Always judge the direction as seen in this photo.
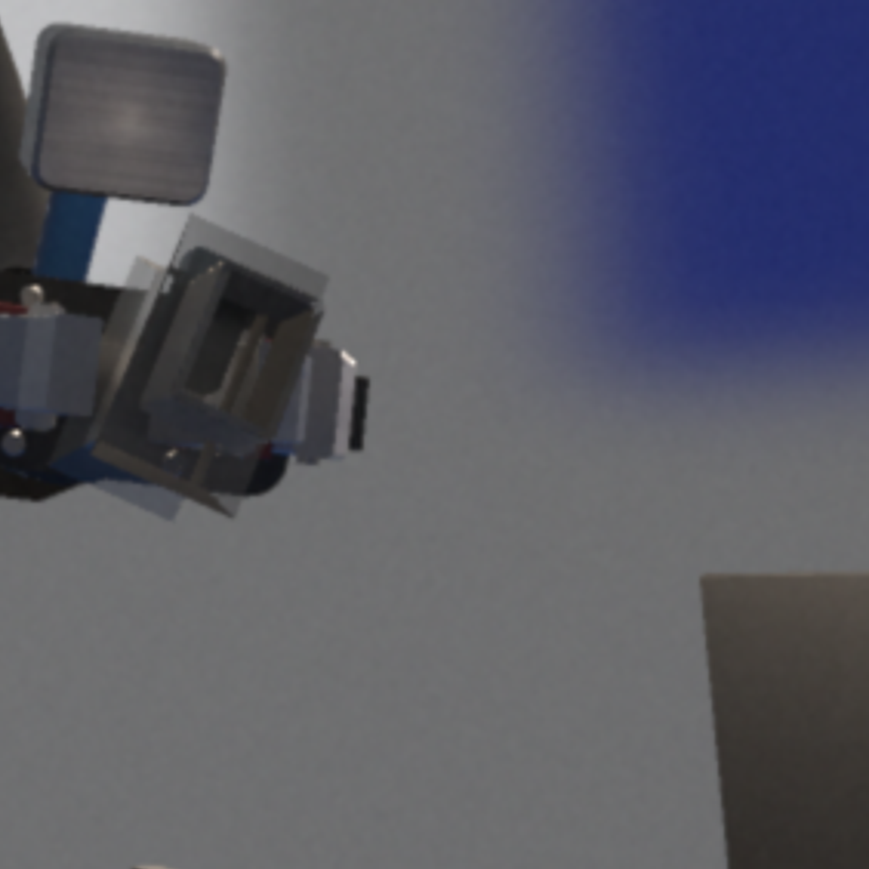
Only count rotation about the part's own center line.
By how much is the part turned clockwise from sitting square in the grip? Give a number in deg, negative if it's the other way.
17

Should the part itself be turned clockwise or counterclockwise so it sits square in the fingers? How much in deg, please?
Counterclockwise, 17 degrees
